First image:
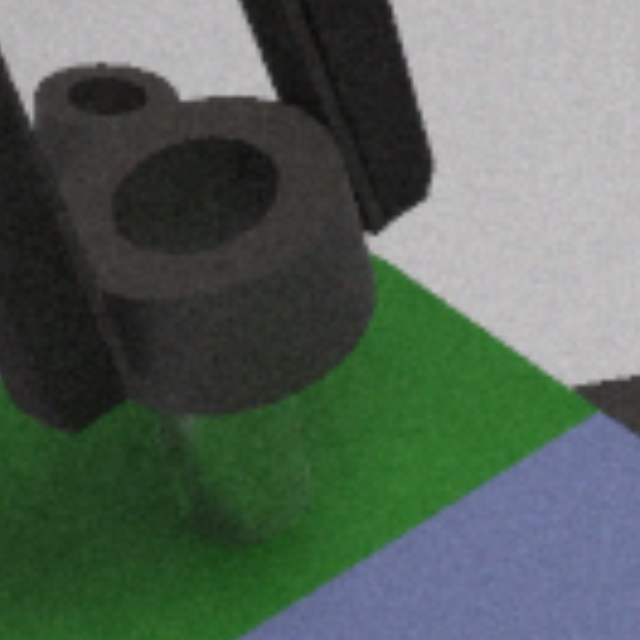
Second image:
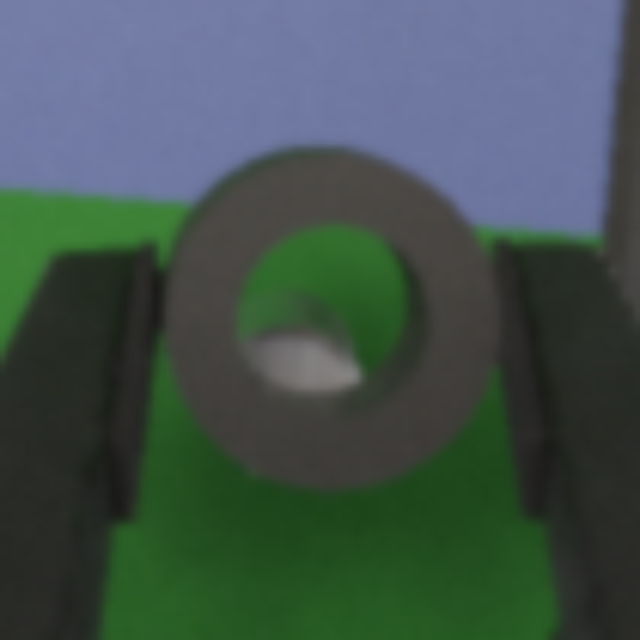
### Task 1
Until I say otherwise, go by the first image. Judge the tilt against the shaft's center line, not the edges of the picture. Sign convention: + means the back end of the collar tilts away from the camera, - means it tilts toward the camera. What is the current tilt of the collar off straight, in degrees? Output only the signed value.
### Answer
-3
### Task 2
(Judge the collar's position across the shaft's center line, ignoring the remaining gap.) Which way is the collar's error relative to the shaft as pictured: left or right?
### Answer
Right
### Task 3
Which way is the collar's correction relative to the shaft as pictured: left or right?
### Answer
Left
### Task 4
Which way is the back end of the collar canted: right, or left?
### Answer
It's canted left.
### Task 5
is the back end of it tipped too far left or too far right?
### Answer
left
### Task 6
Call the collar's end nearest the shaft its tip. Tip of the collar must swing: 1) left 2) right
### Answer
1
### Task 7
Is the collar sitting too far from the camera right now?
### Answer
No
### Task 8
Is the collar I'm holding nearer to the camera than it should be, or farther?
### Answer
It's nearer than it should be.
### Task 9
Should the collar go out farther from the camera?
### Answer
Yes
